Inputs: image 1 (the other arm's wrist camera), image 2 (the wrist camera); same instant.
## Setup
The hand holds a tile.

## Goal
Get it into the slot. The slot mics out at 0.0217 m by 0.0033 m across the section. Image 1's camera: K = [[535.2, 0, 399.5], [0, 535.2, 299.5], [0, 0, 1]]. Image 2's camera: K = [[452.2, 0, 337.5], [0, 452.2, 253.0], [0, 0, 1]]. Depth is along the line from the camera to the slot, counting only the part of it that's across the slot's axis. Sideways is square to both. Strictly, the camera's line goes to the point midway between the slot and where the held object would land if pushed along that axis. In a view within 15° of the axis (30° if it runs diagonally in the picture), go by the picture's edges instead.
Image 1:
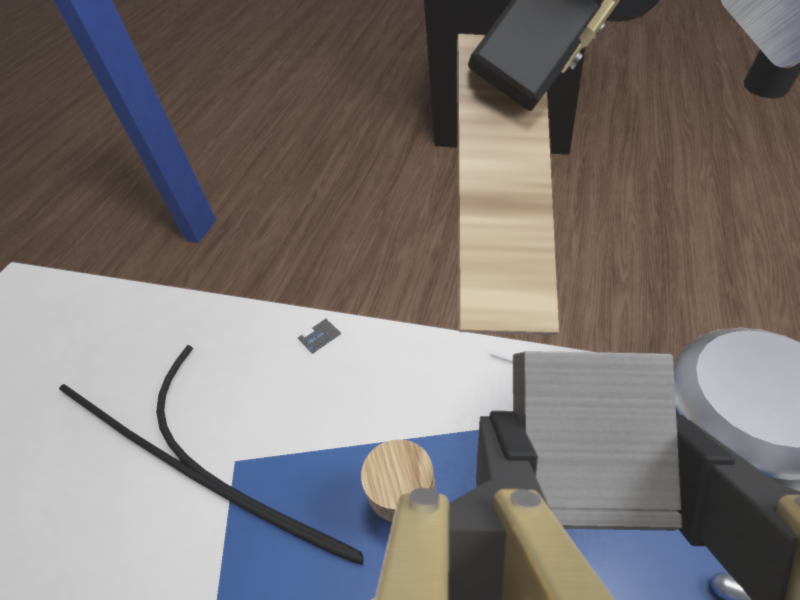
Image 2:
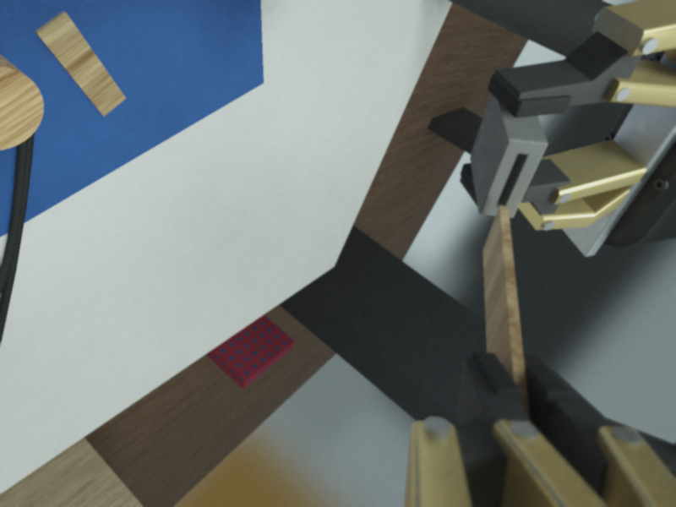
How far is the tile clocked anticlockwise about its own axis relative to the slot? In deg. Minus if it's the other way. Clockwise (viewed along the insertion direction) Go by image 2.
2

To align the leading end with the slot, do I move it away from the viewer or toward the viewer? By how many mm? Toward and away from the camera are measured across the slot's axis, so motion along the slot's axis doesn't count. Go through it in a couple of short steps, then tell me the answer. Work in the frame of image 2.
Image 2: leading end at (494, 229), slot at (511, 182)
Image 1: leading end at (508, 332), slot at (588, 353)
Let g be the gap along the axis, d the offset away from image 2's camera, and s the offset to the right in image 2
s ≈ -8.0 mm
In image 2 it looks 14.0 mm out along the axis: 0.64 g + 0.77 d + 0.03 s = 14.0
In image 1 it looks 4.4 mm out along the axis: 1.0 g + 0.04 d + 0.03 s = 4.4
Solving: g = 4.0 mm, d = 15.1 mm
Answer: 15.1 mm toward

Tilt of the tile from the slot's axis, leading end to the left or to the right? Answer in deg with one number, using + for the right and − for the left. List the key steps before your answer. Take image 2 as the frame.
Leading end at (494, 229)
50 mm back along its center line: (503, 356)
If it were straight, that would be at (520, 359)
The difference has a component of 15.6 px to the left
At about 3.97 px/mm, that's 15.6 / 3.97 = 3.9 mm
Its tail end leans asin(3.9 / 50) = 4° that way, so its leading end points to the right
Answer: 4

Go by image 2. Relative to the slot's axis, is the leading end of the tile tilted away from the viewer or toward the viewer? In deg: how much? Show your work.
Leading end at (494, 229)
50 mm back along its center line: (503, 356)
If it were straight, that would be at (520, 359)
The difference has a component of 3.9 px toward the viewer
At about 1.98 px/mm, that's 3.9 / 1.98 = 2.0 mm
Its tail end leans asin(2.0 / 50) = 2° that way, so its leading end points away from the viewer
Answer: 2° away

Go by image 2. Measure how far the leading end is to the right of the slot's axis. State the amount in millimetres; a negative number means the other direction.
-8.0
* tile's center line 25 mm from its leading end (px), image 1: (505, 223)
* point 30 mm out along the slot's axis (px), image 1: (584, 217)
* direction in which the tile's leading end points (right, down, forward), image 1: [-0.02, 0.97, -0.23]
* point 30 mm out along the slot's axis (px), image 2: (528, 250)
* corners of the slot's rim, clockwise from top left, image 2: (518, 153), (528, 154), (504, 208), (495, 207)
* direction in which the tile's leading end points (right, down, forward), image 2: [0.19, -0.72, 0.67]
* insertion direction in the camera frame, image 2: [0.10, -0.73, 0.68]
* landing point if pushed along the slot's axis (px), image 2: (493, 221)
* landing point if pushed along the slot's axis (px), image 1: (508, 351)

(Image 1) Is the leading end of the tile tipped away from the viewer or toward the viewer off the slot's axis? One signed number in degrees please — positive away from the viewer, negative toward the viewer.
-5
